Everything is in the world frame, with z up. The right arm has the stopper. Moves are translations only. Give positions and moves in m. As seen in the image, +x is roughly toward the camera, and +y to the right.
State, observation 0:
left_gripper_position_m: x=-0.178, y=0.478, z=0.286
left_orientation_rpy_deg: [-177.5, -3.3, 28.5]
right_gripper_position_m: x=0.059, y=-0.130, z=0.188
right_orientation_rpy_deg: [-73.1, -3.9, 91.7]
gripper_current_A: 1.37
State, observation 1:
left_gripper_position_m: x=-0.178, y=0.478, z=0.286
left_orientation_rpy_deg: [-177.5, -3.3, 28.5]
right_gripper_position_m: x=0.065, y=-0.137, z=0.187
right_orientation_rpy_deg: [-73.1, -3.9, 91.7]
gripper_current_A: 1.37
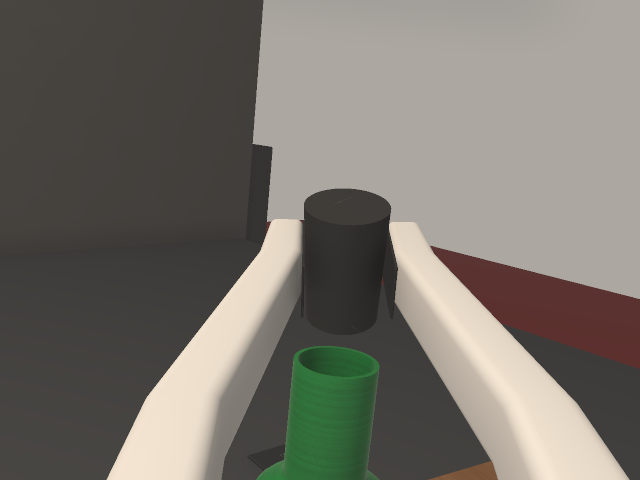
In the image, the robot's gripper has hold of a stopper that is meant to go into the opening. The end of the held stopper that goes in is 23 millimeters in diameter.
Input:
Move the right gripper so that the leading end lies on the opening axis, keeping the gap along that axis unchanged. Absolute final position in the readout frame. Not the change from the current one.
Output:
x=0.065, y=-0.137, z=0.187
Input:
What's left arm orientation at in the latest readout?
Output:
[-177.5, -3.3, 28.5]
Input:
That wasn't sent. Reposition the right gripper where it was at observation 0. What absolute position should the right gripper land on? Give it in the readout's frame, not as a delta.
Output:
x=0.059, y=-0.130, z=0.188
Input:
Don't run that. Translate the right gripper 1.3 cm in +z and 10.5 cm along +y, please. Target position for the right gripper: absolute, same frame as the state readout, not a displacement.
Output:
x=0.065, y=-0.032, z=0.200
